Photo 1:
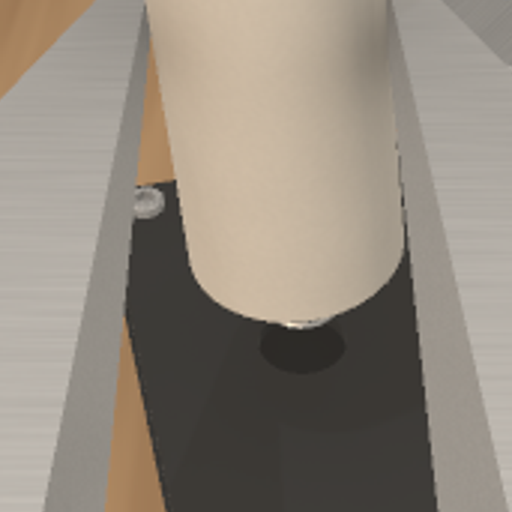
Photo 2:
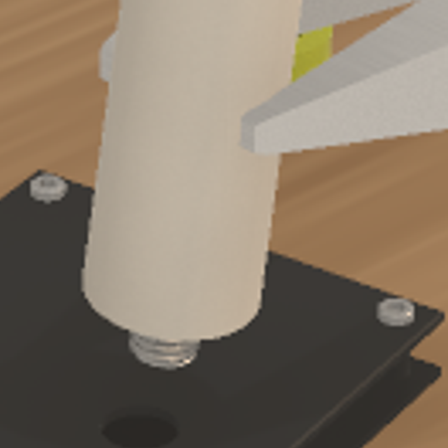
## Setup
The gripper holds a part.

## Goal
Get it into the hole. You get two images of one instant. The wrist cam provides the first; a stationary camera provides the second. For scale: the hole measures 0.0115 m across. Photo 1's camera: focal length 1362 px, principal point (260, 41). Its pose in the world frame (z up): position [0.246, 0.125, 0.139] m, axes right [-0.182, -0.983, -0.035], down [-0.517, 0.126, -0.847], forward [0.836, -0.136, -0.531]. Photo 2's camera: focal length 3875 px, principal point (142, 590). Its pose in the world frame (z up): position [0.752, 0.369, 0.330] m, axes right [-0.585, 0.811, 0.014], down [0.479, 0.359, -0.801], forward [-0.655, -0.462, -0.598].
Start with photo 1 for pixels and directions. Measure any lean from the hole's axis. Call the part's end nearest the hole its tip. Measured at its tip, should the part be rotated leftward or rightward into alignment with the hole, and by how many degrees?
Leftward, 4°
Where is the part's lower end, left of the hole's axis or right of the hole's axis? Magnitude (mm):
0.2 mm right
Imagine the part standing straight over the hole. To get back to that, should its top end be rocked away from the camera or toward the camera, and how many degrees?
Away from the camera, 4 degrees.
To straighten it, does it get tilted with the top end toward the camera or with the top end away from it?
Top away
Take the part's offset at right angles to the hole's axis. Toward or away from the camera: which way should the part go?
Away from the camera
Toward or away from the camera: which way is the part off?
Toward the camera
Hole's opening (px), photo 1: (302, 341)
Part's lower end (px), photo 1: (303, 300)
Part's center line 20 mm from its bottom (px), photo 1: (288, 178)
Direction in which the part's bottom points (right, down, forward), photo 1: [0.10, 0.80, 0.59]
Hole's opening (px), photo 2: (140, 427)
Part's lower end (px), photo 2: (163, 350)
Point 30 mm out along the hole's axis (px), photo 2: (143, 251)
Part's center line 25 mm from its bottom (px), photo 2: (183, 202)
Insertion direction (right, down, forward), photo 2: [-0.01, 0.80, 0.60]
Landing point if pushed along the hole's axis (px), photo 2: (161, 415)
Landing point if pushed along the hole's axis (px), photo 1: (305, 366)
